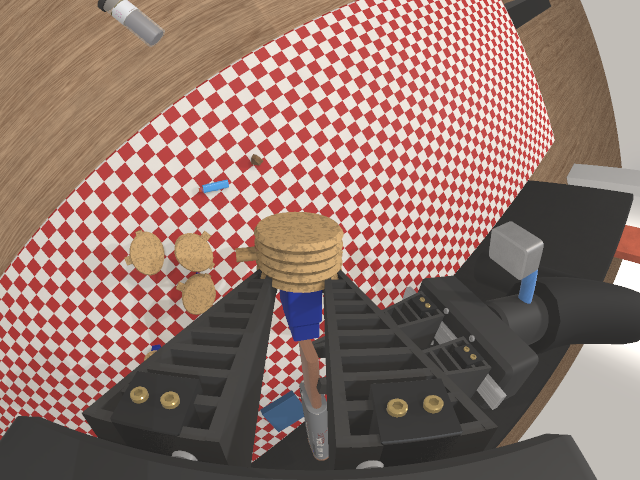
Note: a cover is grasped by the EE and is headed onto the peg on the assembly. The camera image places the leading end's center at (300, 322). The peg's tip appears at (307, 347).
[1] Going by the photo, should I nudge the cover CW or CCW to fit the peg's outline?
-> Nudge it 2° CCW.
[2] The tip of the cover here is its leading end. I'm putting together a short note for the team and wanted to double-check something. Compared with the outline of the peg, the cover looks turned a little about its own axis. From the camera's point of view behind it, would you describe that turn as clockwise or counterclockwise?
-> Clockwise
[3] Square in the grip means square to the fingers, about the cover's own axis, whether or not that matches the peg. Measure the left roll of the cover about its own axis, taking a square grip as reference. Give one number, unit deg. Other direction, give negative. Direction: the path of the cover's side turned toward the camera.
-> -15
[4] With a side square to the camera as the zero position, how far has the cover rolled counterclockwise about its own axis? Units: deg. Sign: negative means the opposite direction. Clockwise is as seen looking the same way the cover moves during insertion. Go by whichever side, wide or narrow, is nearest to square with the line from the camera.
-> 12
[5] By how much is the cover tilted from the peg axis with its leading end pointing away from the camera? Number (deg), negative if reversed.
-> -8
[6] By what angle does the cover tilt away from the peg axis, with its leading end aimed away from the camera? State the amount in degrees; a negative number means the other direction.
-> -8
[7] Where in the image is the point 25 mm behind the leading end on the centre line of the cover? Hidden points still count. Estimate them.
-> (299, 281)
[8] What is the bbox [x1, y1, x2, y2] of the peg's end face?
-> [298, 333, 318, 363]
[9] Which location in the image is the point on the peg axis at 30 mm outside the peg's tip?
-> (304, 310)
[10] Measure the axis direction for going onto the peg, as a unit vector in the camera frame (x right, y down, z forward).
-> [0.05, 0.86, 0.50]
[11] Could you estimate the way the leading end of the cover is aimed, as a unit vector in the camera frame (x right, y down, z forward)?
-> [0.00, 0.93, 0.37]
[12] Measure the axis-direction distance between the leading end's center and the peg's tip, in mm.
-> 23
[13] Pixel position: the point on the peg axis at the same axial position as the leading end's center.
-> (305, 319)
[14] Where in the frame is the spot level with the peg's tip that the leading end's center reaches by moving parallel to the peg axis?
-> (303, 351)
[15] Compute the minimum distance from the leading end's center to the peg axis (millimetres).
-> 4
